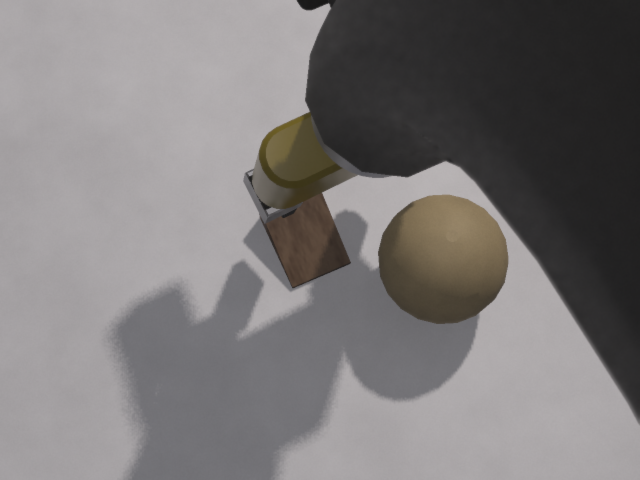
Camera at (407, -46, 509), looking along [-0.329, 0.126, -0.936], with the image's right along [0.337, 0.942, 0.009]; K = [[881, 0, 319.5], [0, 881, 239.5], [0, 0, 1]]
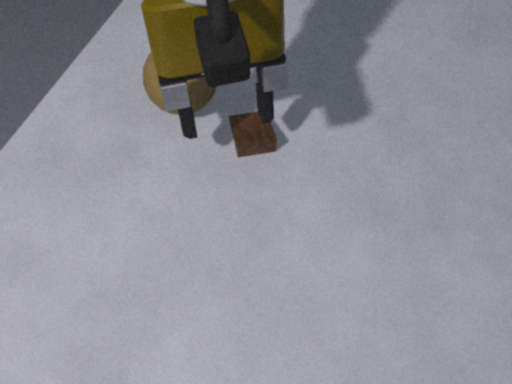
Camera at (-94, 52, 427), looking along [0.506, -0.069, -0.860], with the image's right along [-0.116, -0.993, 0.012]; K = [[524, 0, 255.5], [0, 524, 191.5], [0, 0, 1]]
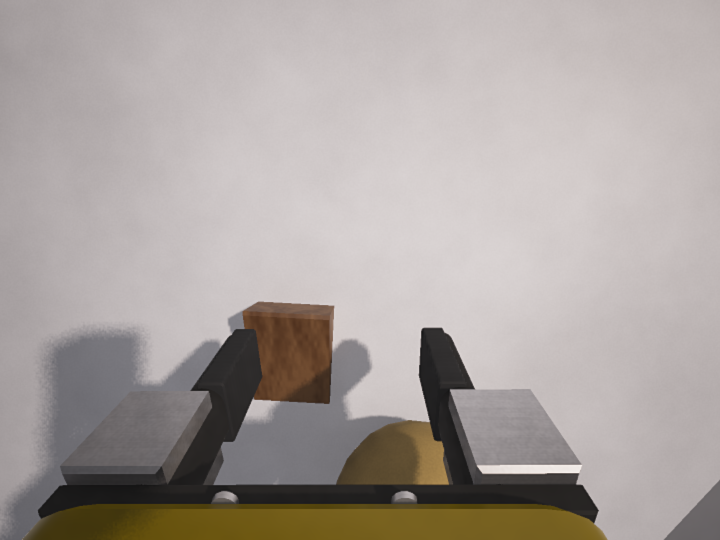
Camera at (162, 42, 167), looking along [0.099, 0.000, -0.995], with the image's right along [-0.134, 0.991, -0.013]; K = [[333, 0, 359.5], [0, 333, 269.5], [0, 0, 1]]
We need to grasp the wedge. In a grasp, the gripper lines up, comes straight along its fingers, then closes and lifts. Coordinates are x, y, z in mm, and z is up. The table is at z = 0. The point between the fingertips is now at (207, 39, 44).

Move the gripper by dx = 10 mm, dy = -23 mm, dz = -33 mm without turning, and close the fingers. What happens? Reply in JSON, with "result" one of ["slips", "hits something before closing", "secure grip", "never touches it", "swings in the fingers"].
{"result": "secure grip"}

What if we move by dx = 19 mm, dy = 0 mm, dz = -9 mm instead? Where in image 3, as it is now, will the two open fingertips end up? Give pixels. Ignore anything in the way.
(262, 389) and (410, 388)
